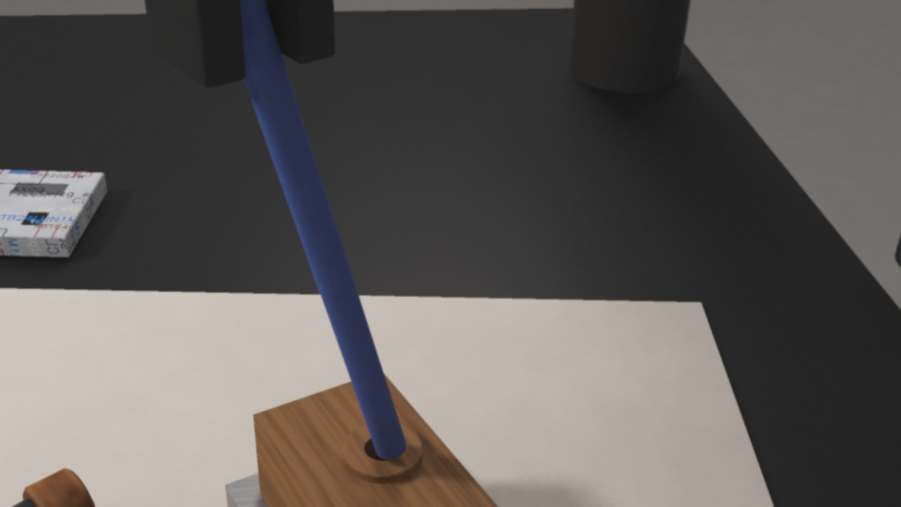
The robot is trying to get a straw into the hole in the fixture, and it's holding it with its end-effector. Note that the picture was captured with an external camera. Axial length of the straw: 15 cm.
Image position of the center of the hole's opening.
[383, 447]
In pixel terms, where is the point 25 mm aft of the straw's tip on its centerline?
[372, 390]
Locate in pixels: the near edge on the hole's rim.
[383, 460]
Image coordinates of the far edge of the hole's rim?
[383, 435]
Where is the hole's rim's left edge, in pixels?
[364, 448]
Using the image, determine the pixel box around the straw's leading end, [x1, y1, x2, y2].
[375, 434, 406, 459]
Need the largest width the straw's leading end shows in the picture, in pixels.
31
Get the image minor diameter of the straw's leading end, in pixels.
24
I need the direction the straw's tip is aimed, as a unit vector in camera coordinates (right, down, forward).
[0.17, 0.73, 0.66]
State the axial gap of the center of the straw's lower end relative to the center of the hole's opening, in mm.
3
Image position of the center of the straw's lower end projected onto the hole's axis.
[383, 439]
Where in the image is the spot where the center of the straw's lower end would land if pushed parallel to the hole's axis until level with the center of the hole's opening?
[391, 455]
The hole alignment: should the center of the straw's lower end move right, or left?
left
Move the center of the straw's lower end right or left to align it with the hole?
left
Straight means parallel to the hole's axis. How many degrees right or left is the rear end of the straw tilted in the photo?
12° left.
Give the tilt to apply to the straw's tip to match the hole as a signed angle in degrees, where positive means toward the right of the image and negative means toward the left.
-12°
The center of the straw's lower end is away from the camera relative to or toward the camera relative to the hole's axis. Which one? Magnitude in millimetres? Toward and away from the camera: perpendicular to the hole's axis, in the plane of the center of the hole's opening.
3 mm toward
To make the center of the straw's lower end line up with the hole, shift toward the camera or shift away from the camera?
away
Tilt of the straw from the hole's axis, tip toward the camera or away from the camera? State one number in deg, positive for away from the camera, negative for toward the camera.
9
